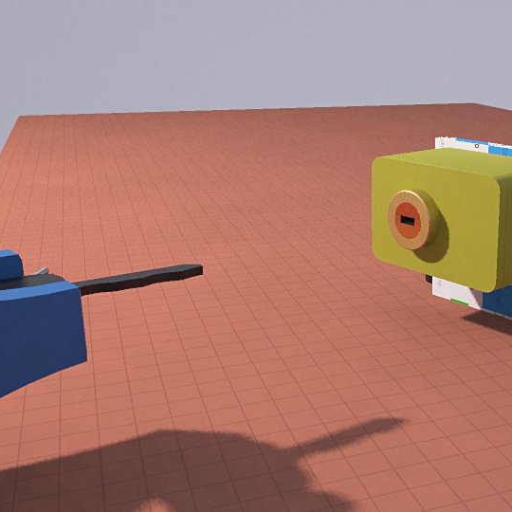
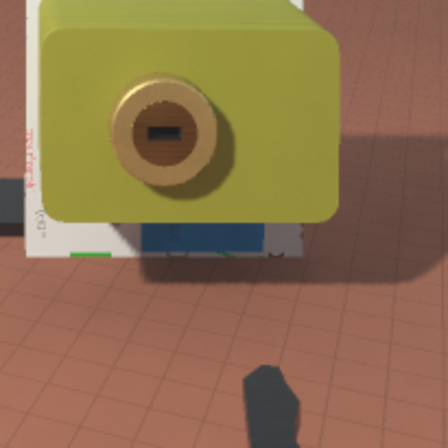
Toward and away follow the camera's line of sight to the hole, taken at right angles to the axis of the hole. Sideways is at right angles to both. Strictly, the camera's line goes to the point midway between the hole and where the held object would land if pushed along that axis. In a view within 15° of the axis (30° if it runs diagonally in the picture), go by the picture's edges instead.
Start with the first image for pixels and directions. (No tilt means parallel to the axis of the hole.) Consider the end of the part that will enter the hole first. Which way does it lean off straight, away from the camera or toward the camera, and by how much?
Toward the camera, 8°

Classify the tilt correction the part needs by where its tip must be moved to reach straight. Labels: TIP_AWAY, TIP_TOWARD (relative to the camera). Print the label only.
TIP_AWAY

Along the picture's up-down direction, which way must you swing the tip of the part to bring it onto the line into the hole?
Upward

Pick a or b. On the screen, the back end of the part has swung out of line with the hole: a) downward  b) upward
b

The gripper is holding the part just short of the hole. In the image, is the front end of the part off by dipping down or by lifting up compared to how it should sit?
down
